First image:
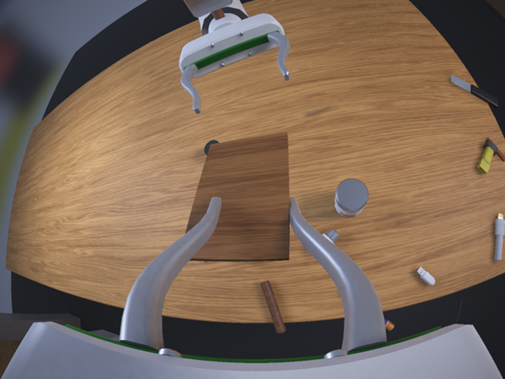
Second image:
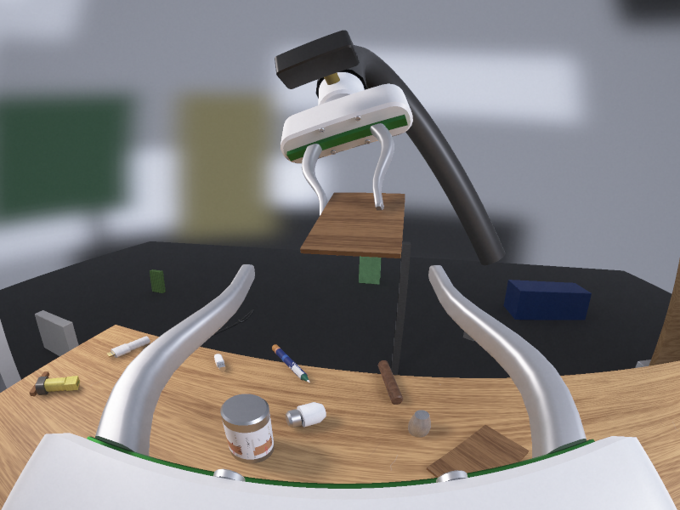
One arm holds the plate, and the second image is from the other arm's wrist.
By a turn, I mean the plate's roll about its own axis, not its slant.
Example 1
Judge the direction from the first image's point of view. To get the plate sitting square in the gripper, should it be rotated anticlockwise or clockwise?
clockwise
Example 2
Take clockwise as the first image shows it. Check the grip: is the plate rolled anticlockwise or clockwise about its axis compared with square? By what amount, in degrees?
15 degrees anticlockwise
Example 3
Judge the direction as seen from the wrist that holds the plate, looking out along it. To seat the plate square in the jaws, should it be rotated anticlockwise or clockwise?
clockwise
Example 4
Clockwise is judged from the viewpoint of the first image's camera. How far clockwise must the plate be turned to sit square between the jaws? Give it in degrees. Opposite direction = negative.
15
